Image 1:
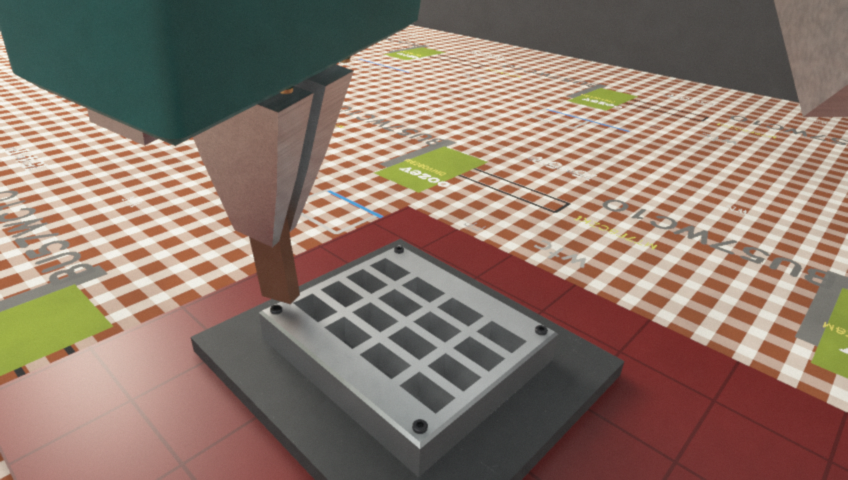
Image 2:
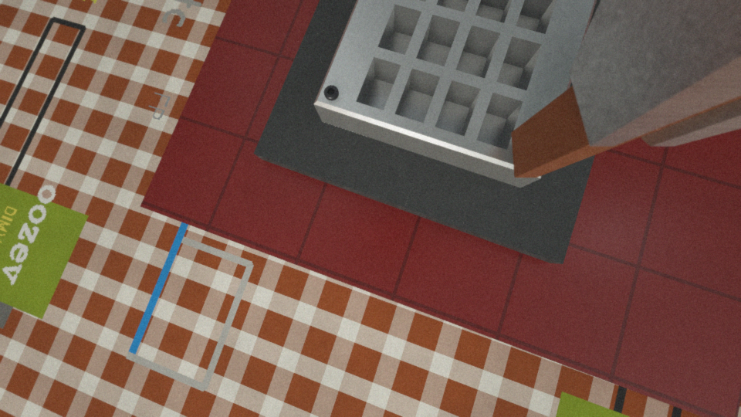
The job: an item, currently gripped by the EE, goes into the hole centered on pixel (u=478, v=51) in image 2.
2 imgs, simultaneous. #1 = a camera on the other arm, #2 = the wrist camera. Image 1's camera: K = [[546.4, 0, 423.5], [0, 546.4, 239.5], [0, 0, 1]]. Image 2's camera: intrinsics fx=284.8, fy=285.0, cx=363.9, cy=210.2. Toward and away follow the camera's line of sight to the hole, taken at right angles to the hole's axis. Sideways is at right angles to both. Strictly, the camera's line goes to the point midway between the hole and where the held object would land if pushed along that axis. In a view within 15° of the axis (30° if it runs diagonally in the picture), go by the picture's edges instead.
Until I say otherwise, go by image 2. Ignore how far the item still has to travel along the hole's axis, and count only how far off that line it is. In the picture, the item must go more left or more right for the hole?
More left

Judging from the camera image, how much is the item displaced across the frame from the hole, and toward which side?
33.9 mm toward the right

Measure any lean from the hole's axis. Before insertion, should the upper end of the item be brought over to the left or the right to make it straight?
left

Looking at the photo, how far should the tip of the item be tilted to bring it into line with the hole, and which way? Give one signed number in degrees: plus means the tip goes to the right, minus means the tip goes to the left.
3.8°

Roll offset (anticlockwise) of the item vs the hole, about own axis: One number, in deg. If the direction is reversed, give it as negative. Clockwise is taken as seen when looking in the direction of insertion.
21.0

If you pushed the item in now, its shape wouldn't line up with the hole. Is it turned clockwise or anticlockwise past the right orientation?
It's turned anticlockwise past it.

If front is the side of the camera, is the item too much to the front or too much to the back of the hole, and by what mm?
Too much to the front, 25.9 mm.

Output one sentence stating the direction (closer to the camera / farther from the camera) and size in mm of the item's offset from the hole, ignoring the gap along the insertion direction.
The item is 25.9 mm closer to the camera.

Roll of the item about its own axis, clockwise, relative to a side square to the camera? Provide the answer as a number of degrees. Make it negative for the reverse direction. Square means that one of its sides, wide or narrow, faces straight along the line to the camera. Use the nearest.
28.7

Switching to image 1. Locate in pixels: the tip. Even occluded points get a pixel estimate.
[281, 297]

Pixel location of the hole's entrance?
[375, 316]

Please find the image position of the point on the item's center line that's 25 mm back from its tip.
[272, 250]

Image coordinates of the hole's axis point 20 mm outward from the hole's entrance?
[374, 279]

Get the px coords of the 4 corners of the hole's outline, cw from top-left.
[351, 312], [370, 302], [398, 321], [380, 332]

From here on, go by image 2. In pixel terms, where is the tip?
[522, 155]

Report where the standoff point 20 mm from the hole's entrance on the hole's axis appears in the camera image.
[499, 5]

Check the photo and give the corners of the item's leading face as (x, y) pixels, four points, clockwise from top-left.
[512, 136], [528, 135], [532, 175], [515, 175]

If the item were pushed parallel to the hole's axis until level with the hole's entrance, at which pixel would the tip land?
[516, 159]

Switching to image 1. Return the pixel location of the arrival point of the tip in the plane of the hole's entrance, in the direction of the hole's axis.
[282, 304]

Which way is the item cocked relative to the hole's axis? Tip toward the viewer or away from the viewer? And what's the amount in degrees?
away, 2.5 degrees
